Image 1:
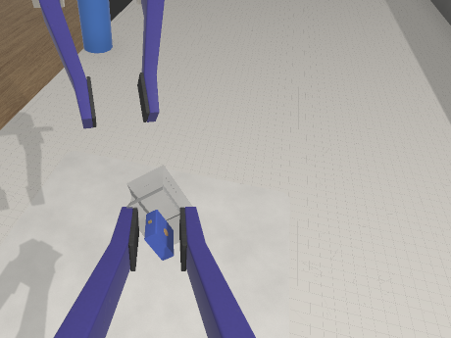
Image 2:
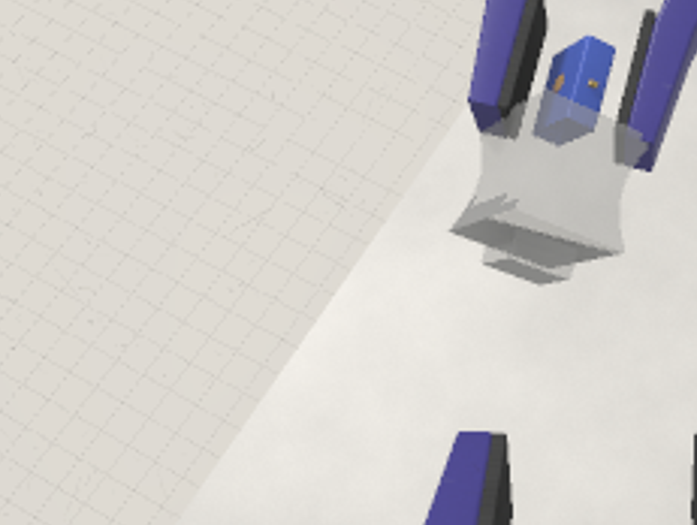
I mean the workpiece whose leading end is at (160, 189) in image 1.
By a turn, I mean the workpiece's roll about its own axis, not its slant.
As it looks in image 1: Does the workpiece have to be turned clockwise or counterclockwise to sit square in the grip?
Clockwise
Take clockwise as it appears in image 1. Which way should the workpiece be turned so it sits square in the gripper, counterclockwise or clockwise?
Clockwise
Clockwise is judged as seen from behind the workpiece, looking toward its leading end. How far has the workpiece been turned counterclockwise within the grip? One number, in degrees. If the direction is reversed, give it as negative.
31
